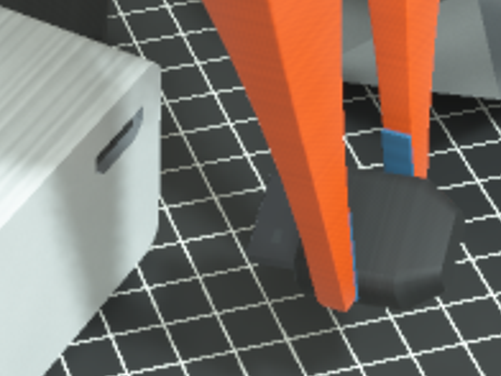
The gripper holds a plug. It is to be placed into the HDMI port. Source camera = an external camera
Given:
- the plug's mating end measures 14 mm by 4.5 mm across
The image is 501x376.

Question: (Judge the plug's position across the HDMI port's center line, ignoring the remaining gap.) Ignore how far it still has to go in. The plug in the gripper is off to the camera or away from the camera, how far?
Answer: Away from the camera, 2.9 mm.

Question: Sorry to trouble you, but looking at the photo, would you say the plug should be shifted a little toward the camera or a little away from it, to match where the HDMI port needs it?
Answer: toward

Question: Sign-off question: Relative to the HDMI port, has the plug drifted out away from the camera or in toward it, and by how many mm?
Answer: Out away from the camera, 2.9 mm

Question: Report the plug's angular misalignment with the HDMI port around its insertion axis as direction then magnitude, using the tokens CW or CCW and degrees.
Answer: CCW 26

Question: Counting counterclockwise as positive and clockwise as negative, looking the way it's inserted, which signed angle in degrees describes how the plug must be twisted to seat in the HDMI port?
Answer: -26°

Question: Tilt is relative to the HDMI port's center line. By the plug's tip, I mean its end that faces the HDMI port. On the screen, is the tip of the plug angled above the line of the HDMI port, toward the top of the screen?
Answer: No

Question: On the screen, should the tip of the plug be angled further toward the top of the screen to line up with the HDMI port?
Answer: Yes

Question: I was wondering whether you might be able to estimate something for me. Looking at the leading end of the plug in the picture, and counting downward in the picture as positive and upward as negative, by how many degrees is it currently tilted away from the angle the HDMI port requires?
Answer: +11°

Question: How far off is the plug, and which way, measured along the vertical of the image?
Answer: 3.3 mm toward the bottom
